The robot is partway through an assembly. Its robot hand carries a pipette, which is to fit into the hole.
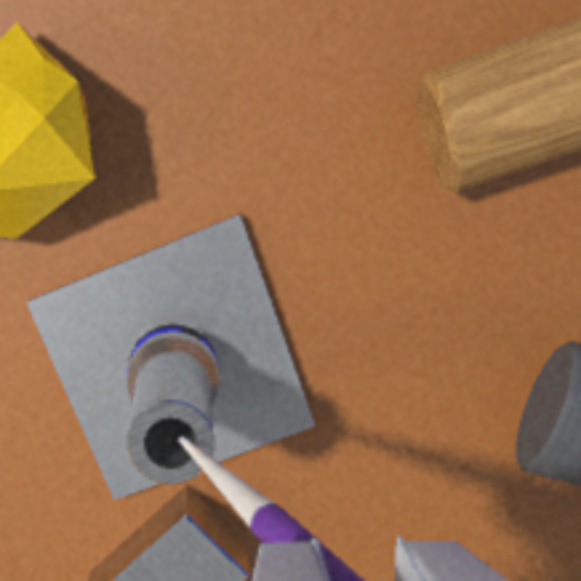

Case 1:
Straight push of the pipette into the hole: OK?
No. Swing the pipette's back end 19 degrees left, pivoting on its tip. Shift the pipette 2.1 mm left. Then push it straight in.
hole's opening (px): x=170, y=443
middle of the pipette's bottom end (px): x=182, y=439
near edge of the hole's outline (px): x=171, y=417
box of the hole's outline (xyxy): [143, 417, 197, 469]
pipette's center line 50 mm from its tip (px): x=301, y=551
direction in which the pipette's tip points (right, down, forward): [-0.29, -0.36, 0.89]
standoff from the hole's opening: 1.4 mm
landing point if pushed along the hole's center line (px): x=182, y=437
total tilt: 19 degrees
